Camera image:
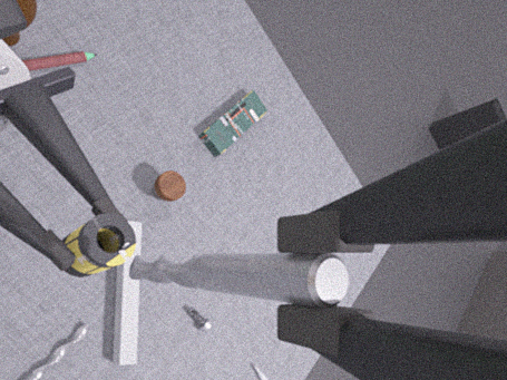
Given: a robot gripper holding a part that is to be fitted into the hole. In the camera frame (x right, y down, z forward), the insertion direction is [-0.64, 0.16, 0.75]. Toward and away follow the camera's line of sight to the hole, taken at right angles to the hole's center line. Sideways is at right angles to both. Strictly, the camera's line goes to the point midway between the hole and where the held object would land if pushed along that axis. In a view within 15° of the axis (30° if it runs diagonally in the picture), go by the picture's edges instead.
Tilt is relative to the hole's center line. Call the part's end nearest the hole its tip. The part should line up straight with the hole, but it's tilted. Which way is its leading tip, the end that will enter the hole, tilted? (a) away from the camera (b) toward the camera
a
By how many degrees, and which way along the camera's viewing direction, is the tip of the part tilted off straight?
8.1° away from the camera
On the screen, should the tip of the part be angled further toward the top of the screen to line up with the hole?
No
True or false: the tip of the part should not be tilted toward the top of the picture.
True
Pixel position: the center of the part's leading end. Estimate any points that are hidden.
[135, 267]
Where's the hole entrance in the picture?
[110, 239]
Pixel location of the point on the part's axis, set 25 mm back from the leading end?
[159, 268]
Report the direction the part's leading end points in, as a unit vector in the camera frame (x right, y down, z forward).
[-0.58, 0.00, 0.82]
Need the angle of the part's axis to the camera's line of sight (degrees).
18.2
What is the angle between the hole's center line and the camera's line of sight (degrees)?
22.9
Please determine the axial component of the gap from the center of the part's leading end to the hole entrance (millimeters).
22
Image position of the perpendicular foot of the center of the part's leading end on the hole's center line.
[130, 229]
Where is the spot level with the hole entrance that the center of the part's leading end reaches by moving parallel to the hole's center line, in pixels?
[114, 274]
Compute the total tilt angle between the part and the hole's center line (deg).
10.3
